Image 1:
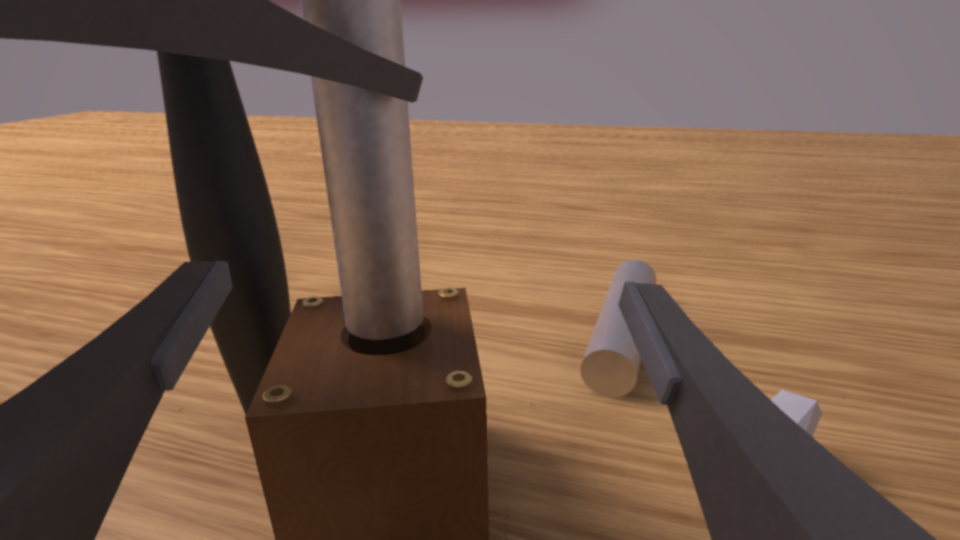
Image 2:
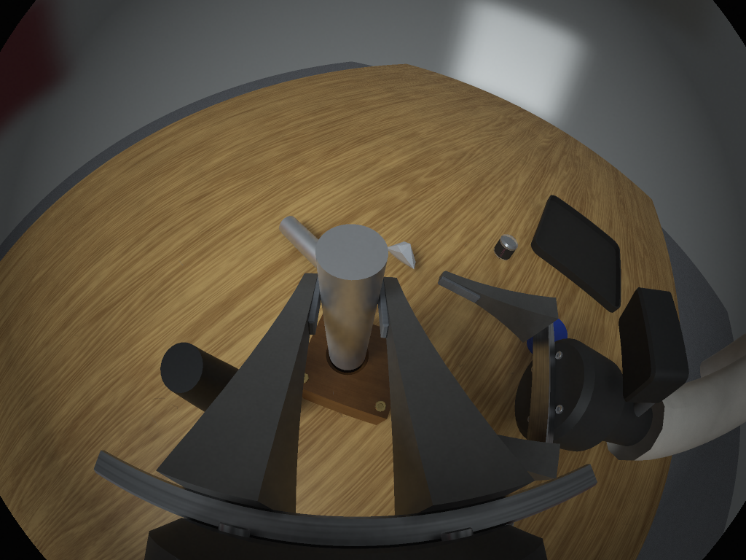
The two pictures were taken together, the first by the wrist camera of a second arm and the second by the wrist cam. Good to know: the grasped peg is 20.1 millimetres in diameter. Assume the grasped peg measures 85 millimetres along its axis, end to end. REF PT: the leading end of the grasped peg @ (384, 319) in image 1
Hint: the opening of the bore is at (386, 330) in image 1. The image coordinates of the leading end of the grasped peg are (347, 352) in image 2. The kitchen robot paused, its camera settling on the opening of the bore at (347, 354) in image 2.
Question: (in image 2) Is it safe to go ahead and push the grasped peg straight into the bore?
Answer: Yes. It's lined up and straight, so guide it straight in.
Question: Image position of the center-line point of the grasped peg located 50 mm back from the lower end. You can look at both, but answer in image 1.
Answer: (364, 124)
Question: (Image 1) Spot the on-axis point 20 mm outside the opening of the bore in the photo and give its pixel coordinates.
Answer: (379, 261)
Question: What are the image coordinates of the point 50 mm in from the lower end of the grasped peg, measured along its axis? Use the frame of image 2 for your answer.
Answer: (349, 310)
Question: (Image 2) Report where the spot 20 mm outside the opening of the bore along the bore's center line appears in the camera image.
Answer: (347, 341)
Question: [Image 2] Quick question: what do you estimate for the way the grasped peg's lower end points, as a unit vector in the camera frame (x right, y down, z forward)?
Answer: [-0.10, 0.58, 0.81]
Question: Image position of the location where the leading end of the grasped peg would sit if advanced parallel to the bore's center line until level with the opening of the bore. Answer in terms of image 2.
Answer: (347, 354)
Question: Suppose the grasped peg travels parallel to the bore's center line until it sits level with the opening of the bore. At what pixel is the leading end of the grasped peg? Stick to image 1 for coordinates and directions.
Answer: (386, 330)
